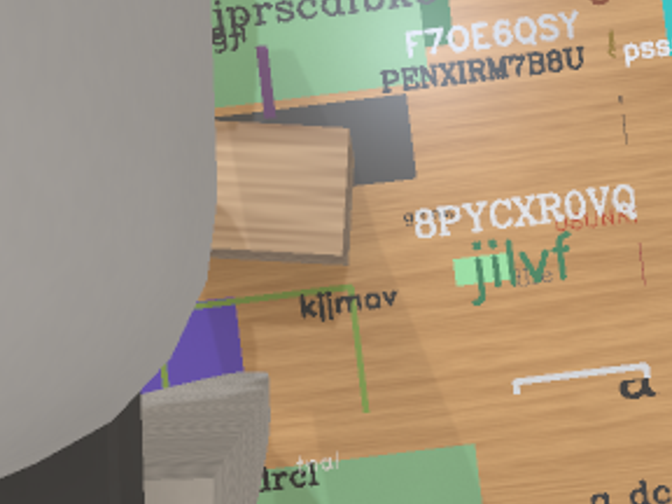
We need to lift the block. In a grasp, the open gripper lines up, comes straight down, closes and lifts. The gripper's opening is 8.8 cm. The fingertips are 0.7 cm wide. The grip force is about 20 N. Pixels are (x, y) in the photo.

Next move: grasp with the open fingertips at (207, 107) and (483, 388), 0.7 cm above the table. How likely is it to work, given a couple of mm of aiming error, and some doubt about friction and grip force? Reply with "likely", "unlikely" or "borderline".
borderline
